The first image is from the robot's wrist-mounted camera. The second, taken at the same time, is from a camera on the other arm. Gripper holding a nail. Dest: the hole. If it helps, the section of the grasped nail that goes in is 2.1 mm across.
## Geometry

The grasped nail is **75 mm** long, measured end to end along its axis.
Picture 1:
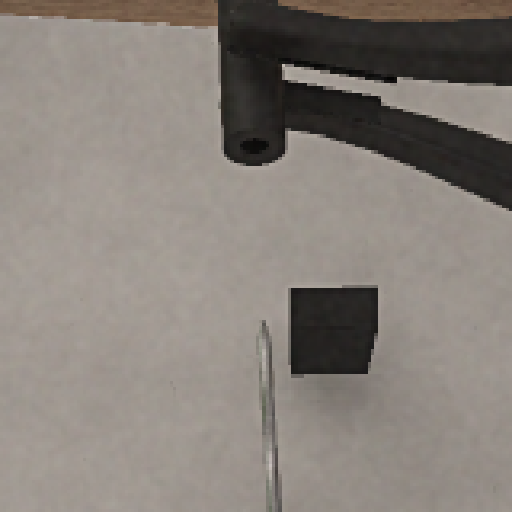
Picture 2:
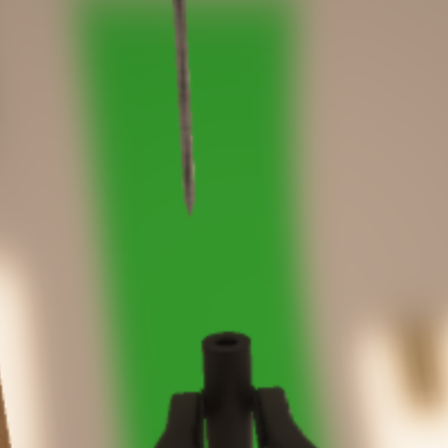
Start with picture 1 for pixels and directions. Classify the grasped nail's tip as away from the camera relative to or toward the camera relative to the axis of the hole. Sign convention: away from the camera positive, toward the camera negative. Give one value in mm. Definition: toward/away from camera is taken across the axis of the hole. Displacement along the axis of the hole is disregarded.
6.0
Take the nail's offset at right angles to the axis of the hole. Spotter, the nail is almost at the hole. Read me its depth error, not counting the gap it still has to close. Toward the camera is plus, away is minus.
-6.0 mm
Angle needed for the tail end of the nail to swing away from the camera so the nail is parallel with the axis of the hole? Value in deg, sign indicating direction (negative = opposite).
0
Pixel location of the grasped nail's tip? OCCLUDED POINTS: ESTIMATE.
(263,319)
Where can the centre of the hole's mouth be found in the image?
(254,148)
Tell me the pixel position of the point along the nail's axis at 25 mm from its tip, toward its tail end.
(272,475)
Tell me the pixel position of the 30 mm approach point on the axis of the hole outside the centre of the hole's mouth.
(263,328)
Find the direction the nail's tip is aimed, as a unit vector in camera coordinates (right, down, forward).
[-0.06, -0.98, 0.21]
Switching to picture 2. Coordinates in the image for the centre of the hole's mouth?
(226,341)
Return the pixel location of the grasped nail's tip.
(190,215)
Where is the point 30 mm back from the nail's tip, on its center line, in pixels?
(181,38)
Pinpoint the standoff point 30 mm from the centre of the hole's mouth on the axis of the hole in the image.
(221,192)
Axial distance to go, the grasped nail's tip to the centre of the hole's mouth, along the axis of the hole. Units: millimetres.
26.1 mm
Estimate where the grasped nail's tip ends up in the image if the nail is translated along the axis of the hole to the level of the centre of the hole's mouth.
(197,344)
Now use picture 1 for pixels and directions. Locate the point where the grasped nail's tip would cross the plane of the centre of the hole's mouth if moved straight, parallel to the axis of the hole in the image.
(255,169)
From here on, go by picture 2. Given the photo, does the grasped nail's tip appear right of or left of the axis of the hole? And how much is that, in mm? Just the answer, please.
left, 5.9 mm
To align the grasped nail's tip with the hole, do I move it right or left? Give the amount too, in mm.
right, 5.9 mm
